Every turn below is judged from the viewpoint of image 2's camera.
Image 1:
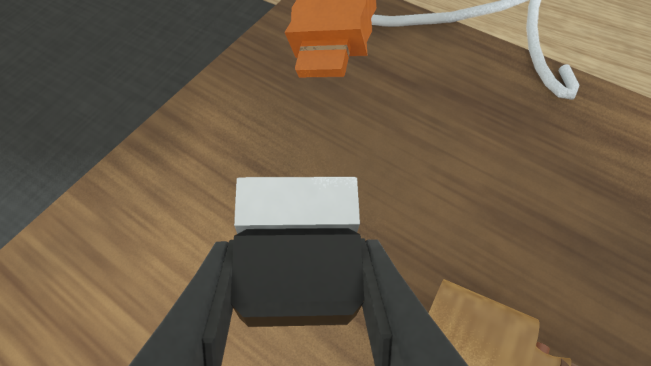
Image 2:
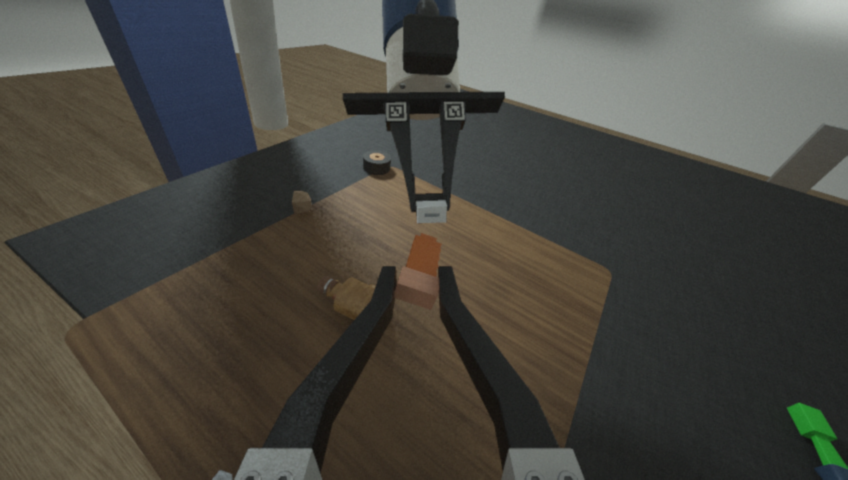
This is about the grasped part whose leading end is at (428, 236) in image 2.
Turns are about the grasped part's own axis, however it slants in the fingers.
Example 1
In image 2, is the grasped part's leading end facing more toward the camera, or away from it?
away

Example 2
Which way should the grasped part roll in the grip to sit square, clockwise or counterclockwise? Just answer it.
counterclockwise

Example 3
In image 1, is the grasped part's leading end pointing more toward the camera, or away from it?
toward
